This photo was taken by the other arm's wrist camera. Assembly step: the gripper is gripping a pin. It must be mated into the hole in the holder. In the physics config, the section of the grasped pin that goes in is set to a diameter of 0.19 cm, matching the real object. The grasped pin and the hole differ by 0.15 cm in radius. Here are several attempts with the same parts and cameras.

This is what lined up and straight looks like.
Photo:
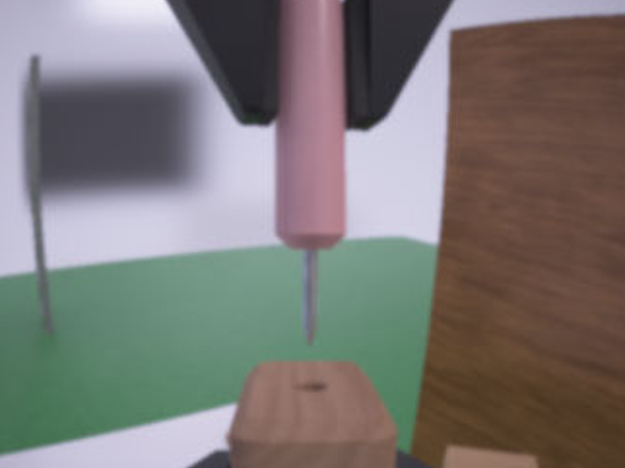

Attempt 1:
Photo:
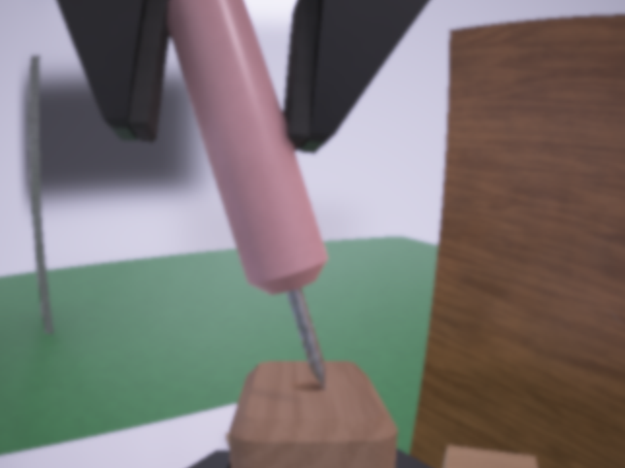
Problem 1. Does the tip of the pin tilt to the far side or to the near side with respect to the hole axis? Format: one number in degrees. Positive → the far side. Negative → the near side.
5
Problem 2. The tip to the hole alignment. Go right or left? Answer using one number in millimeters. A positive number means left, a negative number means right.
2.0
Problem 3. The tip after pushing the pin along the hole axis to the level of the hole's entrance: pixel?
(324, 406)
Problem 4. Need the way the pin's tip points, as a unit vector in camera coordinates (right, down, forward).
[0.30, 0.93, 0.20]

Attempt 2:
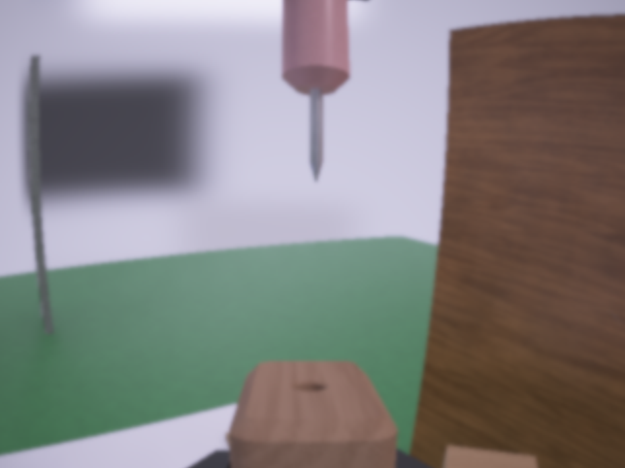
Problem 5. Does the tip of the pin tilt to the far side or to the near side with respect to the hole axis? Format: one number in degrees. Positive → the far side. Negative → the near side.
0
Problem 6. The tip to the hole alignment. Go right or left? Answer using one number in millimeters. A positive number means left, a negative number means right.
0.8
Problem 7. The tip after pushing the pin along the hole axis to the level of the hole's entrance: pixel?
(315, 384)
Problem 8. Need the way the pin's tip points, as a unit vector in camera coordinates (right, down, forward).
[0.00, 0.99, 0.14]

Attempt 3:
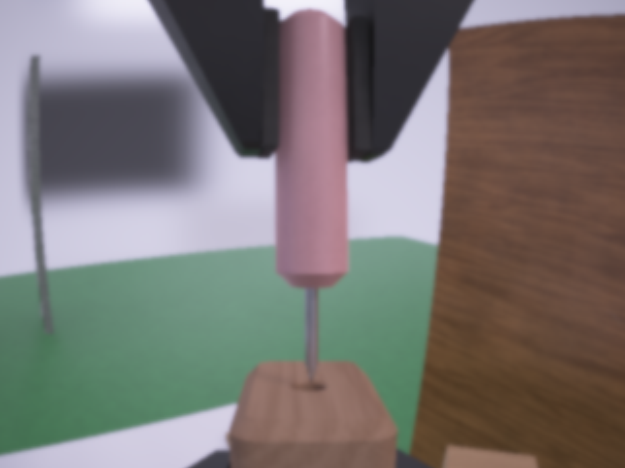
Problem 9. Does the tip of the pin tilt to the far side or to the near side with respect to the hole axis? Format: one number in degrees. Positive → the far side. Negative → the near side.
0
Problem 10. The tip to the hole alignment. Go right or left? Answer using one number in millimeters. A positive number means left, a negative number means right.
0.3
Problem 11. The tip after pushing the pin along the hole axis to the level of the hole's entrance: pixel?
(311, 388)
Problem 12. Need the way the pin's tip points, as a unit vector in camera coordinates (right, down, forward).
[0.00, 0.99, 0.15]

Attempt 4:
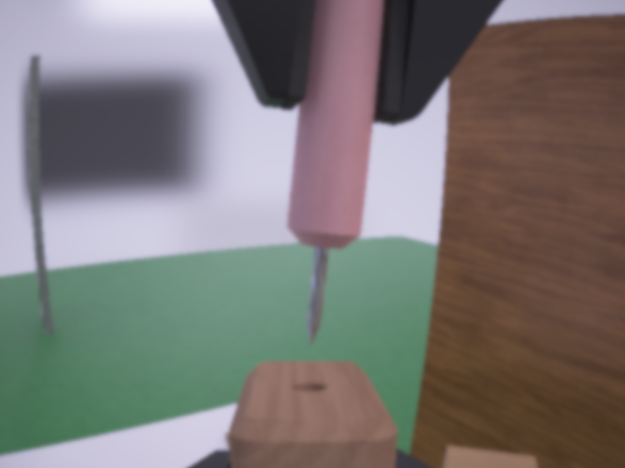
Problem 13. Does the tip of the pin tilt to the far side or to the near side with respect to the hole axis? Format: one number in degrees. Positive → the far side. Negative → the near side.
5
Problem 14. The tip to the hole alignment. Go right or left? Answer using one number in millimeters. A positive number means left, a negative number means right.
0.2
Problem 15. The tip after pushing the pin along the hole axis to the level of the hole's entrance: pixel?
(310, 389)
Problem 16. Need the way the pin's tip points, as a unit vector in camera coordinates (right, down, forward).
[-0.10, 0.97, 0.24]

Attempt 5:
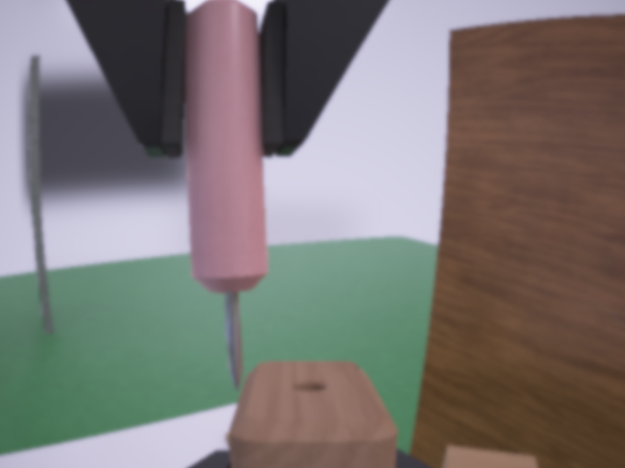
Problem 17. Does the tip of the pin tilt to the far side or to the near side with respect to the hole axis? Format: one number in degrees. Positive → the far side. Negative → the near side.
1
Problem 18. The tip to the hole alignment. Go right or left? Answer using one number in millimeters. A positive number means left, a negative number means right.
-9.8
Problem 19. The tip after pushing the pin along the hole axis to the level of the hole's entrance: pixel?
(237, 395)
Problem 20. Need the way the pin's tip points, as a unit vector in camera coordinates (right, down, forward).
[0.04, 0.99, 0.16]

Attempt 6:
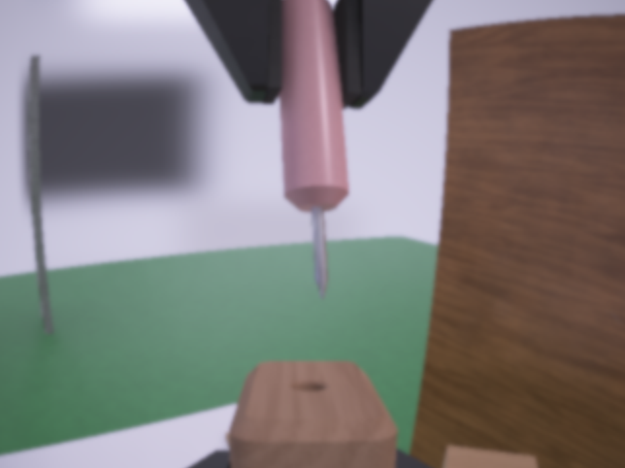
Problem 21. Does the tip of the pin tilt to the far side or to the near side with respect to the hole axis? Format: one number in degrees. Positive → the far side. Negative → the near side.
-10
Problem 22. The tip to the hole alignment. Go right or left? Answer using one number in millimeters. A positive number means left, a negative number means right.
1.7
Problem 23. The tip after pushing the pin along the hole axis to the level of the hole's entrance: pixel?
(321, 380)
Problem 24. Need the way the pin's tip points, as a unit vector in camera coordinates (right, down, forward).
[0.05, 1.00, -0.03]

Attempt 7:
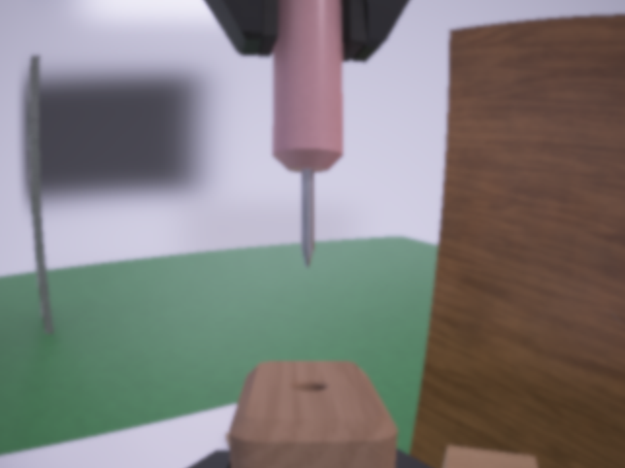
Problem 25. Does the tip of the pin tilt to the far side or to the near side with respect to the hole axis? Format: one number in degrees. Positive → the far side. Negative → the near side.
0
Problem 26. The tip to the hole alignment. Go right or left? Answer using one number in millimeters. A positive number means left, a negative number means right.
-0.4
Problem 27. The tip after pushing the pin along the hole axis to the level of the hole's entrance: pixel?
(306, 386)
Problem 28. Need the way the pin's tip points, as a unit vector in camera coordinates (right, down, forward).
[0.00, 0.99, 0.14]
